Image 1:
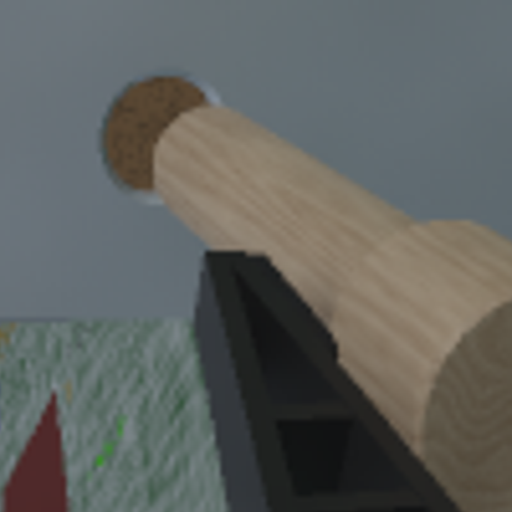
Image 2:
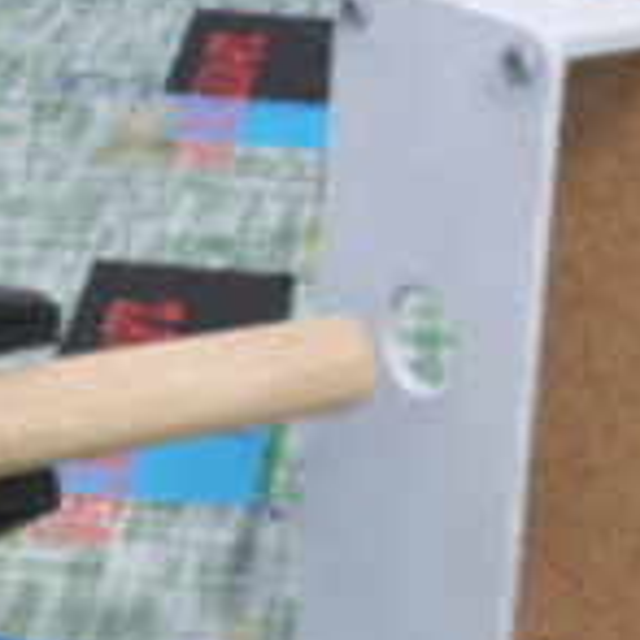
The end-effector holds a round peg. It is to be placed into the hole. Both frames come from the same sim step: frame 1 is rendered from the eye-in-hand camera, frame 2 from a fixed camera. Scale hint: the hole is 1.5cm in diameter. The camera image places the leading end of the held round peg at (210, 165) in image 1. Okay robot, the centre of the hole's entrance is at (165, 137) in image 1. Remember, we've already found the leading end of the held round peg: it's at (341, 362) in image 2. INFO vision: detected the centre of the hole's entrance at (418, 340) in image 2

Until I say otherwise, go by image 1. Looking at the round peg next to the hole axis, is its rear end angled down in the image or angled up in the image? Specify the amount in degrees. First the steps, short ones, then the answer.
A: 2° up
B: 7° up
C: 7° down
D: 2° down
Leading end at (210, 165)
50 mm back along its center line: (355, 275)
If it were straight, that would be at (382, 298)
The difference has a component of 22.4 px up in the image
At about 10.83 px/mm, that's 22.4 / 10.83 = 2.1 mm
Its rear end leans asin(2.1 / 50) = 2° that way, so its leading end points down in the image
Answer: A

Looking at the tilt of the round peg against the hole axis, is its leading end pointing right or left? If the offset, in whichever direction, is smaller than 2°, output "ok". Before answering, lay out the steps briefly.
Leading end at (210, 165)
50 mm back along its center line: (355, 275)
If it were straight, that would be at (382, 298)
The difference has a component of 29.4 px left
At about 9.76 px/mm, that's 29.4 / 9.76 = 3.0 mm
Its rear end leans asin(3.0 / 50) = 3° that way, so its leading end points right
Answer: right

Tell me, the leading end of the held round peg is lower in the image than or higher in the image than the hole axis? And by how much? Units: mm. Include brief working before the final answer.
Leading end at (210, 165), hole at (165, 137)
Gap along the axis ≈ 14.9 mm
Pushed straight in, it lands at (171, 137)
Its miss has a component of 1.0 px up in the image
Scale that way ≈ 8.03 px/mm
Offset = 1.0 / 8.03 = 0.1 mm
Answer: 0.1 mm higher
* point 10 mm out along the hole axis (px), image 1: (190, 156)
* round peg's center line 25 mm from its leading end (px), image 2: (210, 385)
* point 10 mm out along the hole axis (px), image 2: (367, 351)
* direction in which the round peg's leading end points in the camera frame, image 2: [0.68, -0.13, 0.72]
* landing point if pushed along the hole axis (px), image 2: (418, 345)

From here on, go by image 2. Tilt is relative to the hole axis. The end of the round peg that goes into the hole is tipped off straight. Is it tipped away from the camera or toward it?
away

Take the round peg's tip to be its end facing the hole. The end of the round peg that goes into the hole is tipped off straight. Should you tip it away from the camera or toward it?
toward
